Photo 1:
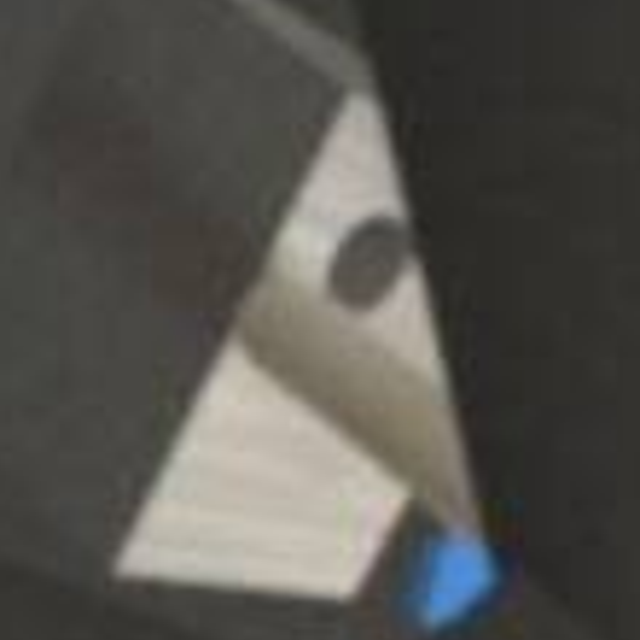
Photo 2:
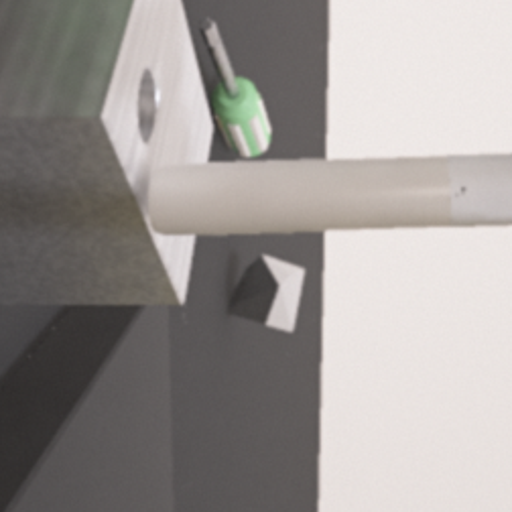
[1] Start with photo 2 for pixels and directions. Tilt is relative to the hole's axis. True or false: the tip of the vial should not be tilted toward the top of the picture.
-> False

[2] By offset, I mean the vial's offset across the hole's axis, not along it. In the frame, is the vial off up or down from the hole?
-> down

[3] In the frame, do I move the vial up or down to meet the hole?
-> up
